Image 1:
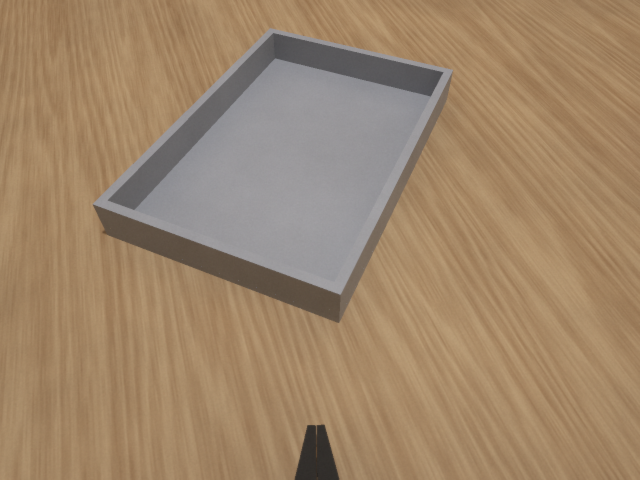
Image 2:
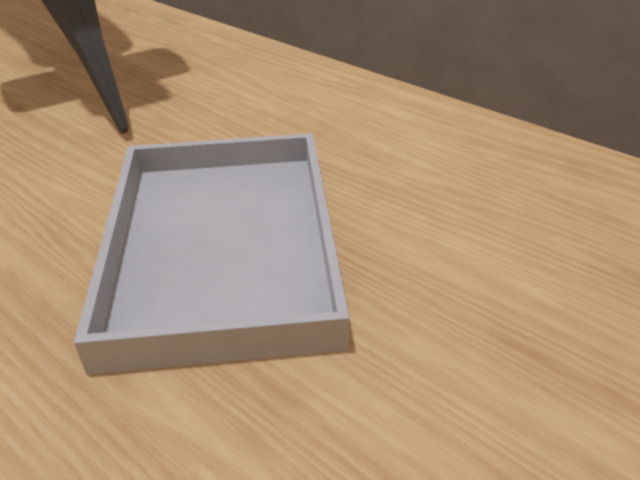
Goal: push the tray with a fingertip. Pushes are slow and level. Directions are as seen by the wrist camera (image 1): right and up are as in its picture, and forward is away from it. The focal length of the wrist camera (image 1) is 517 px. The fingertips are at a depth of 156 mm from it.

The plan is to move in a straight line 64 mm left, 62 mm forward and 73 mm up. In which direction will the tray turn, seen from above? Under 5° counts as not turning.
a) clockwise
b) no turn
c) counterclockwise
a
